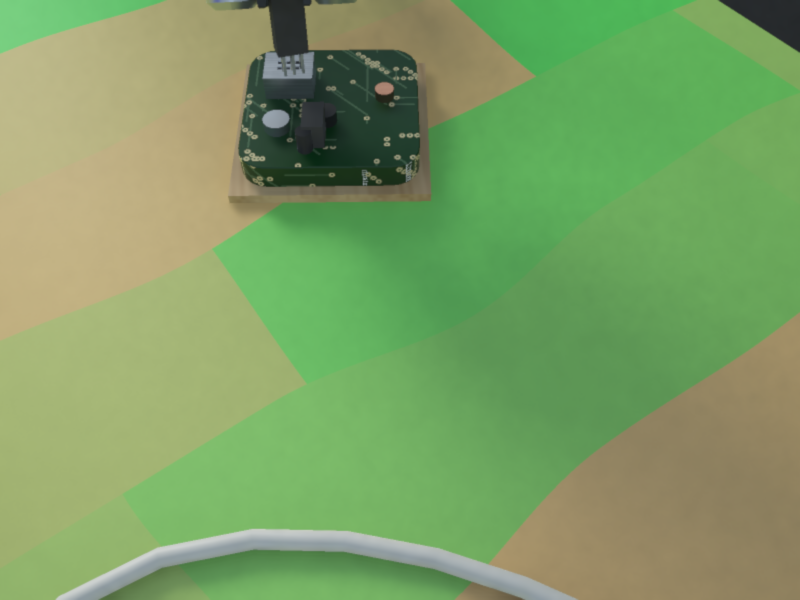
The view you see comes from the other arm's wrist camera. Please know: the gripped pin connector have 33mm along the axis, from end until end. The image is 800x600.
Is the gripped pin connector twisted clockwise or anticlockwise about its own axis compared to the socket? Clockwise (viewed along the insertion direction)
Anticlockwise

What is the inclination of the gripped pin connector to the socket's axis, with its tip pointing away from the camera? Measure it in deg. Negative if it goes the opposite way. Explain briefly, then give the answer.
Tip at [293, 72]
20 mm back along its center line: [286, 4]
If it were straight, that would be at [285, 10]
The difference has a component of 7.4 px further from the camera
At about 2.31 px/mm, that's 7.4 / 2.31 = 3.2 mm
Its back end leans asin(3.2 / 20) = 9° that way, so its tip points nearer to the camera
Final answer: -9

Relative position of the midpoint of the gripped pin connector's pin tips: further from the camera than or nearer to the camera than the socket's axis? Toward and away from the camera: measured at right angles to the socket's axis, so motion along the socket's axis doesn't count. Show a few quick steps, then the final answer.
Tip at [293, 72], socket at [288, 65]
Gap along the axis ≈ 3.8 mm
Pushed straight in, it lands at [295, 82]
Its miss has a component of 18.1 px nearer to the camera
Scale that way ≈ 2.27 px/mm
Offset = 18.1 / 2.27 = 8.0 mm
Final answer: Nearer
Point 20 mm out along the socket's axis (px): [280, 5]
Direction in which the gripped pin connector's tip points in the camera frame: [0.01, 0.70, 0.71]
